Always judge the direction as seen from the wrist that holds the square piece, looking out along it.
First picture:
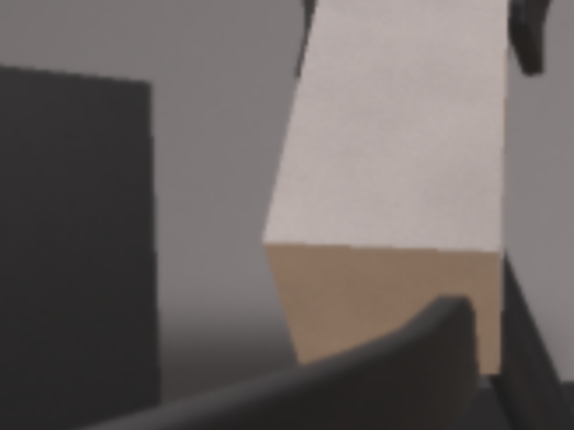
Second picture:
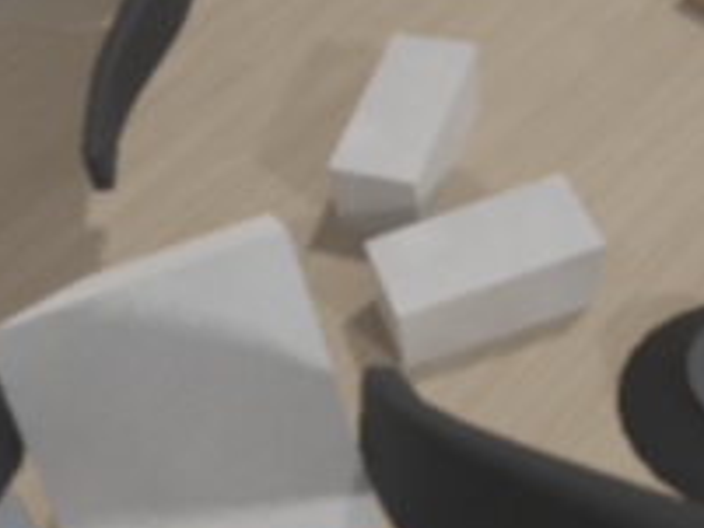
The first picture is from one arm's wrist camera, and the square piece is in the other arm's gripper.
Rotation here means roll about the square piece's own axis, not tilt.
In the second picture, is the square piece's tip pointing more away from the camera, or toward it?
away

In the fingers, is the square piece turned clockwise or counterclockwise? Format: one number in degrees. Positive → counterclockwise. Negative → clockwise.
19

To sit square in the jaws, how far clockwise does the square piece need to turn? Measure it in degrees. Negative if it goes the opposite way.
19

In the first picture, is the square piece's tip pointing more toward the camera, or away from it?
toward
